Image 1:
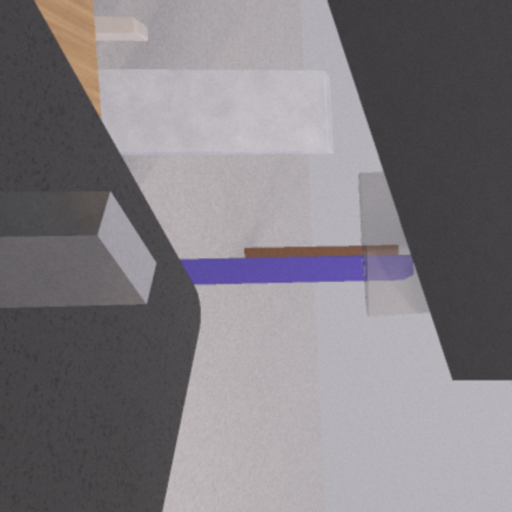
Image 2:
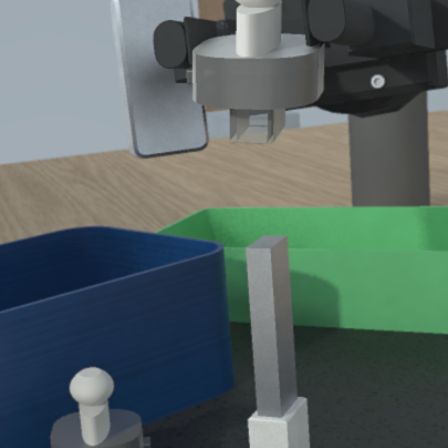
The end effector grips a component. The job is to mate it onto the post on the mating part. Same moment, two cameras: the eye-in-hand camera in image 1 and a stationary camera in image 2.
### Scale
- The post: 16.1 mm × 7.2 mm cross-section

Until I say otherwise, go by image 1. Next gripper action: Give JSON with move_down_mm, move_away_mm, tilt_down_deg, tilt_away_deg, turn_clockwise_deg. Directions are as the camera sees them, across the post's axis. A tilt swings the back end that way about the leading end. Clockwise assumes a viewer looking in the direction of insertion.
{"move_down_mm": -0.4, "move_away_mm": 0.3, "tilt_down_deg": 2, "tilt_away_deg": -9, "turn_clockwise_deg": 7}
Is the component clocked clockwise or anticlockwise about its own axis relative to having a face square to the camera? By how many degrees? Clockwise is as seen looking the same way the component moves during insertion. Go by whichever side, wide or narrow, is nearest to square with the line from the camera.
Clockwise, 30°
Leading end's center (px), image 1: (362, 249)
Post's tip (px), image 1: (129, 250)
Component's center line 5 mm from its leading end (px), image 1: (399, 247)
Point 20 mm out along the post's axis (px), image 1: (280, 247)
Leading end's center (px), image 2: (258, 134)
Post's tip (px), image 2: (266, 241)
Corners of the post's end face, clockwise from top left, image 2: (245, 248), (263, 235), (287, 235), (270, 248)
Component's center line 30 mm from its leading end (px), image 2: (259, 27)
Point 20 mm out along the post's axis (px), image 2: (262, 173)
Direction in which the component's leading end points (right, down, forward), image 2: [0.06, 0.93, 0.36]
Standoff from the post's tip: 31.3 mm
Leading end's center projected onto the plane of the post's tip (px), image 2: (265, 241)
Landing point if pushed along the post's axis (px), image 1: (128, 253)
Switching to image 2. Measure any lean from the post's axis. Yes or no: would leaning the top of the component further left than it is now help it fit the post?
yes
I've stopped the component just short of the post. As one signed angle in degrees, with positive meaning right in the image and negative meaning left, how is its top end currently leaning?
4°
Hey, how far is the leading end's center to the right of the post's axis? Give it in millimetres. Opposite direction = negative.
-0.5
